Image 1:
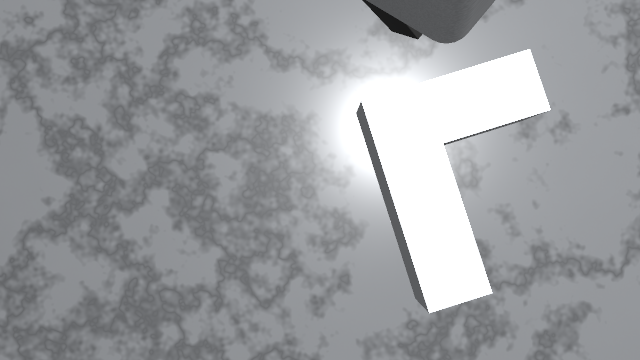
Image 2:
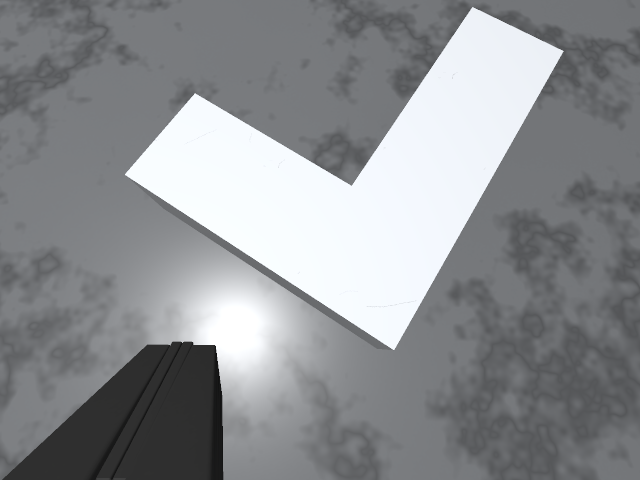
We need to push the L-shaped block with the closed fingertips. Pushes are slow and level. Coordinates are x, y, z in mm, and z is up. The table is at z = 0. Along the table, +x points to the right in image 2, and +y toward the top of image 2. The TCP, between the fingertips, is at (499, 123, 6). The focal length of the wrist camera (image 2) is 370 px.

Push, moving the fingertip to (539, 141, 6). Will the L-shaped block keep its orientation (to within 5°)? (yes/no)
no
